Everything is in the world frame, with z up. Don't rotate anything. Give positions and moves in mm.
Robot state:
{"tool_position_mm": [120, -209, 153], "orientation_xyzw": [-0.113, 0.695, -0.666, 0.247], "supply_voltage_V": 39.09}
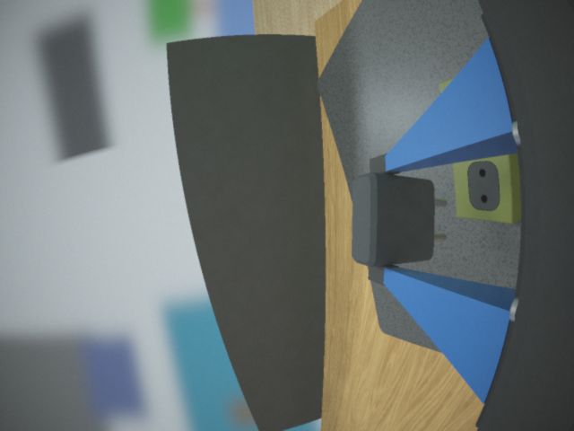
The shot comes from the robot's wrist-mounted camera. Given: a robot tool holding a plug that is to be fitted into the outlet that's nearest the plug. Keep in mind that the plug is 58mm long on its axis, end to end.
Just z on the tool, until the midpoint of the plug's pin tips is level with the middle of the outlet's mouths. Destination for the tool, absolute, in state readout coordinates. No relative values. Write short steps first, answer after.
Now at [120, -209, 153]
Move by [0, 0, -64]
x: 120 + 0 = 120
y: -209 + 0 = -209
z: 153 - 64 = 89
Answer: [120, -209, 89]
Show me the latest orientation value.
[-0.113, 0.695, -0.666, 0.247]
